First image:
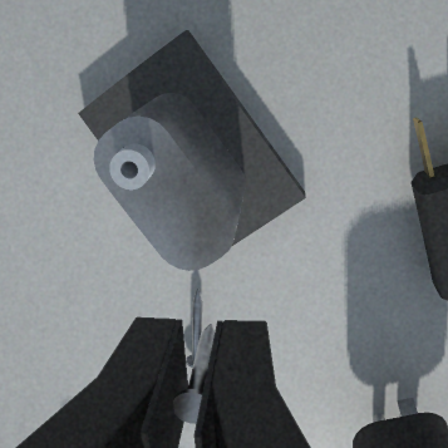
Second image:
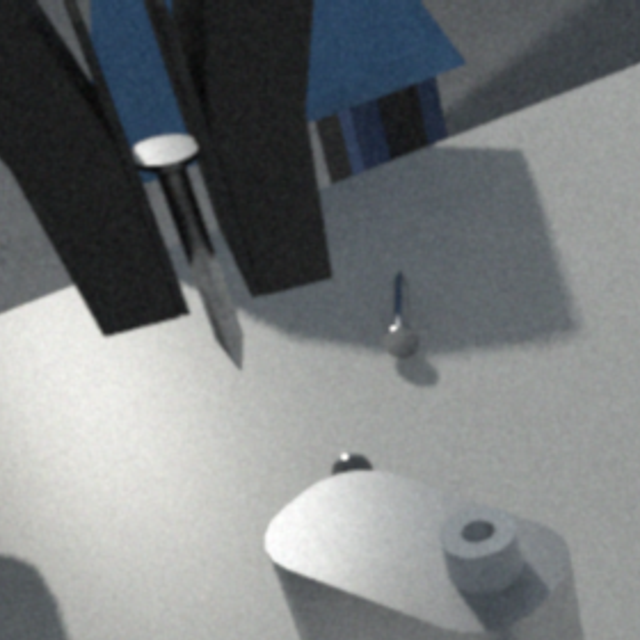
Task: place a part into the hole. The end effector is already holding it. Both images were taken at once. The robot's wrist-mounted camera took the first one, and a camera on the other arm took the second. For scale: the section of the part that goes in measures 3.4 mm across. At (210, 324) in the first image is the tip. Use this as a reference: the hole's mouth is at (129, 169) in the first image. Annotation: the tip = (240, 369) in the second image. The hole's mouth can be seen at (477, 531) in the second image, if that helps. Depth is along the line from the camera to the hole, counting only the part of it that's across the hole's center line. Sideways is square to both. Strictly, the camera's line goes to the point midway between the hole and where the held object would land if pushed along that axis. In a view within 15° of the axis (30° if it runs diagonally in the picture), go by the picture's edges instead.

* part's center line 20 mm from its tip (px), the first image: (199, 376)
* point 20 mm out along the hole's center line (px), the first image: (103, 197)
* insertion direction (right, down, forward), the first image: [0.00, -0.23, 0.97]
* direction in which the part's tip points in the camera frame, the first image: [0.00, -0.23, 0.97]
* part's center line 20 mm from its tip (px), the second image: (192, 230)
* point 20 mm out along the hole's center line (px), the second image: (448, 399)
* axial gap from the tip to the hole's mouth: 10 mm
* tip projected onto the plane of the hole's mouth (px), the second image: (262, 433)
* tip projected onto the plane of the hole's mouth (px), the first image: (215, 302)
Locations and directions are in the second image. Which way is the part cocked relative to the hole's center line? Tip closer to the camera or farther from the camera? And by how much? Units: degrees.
0.3° closer
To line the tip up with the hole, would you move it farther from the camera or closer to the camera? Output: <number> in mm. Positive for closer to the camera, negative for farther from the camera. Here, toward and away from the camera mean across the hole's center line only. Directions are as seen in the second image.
31
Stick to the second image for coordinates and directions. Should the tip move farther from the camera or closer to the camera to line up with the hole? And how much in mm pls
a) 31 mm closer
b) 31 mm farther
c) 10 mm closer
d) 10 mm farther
a
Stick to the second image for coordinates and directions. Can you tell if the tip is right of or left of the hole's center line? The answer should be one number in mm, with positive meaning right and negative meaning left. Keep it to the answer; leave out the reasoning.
-22
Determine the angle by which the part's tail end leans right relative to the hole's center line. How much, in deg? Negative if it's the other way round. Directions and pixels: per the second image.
-0.1
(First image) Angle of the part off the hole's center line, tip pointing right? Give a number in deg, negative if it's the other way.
-0.2
